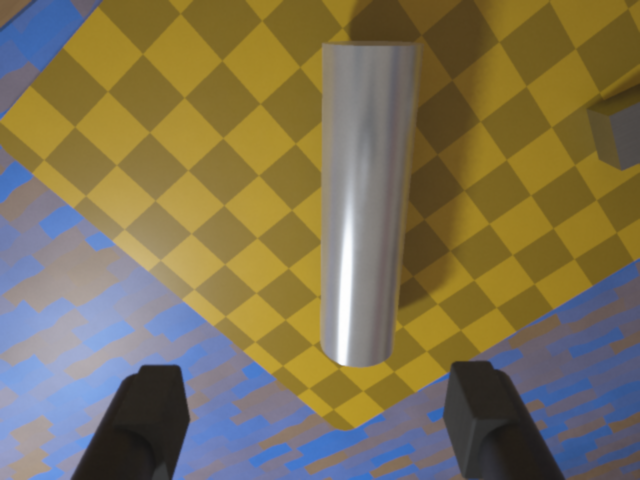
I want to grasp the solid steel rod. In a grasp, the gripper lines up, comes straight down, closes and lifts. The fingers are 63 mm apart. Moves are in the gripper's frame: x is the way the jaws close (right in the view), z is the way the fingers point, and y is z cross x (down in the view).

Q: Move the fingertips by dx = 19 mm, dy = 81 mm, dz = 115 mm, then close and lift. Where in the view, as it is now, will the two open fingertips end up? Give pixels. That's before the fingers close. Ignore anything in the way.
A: (293, 346) and (408, 345)

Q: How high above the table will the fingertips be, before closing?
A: 27 mm

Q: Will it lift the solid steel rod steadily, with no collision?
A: No.
